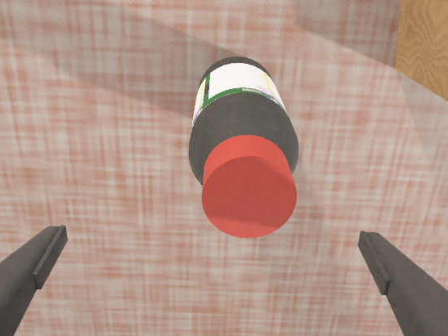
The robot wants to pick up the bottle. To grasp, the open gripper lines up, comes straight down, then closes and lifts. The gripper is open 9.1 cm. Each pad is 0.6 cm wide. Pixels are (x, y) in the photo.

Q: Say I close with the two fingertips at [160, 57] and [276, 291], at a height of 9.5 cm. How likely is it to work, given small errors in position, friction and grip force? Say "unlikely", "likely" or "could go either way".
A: could go either way
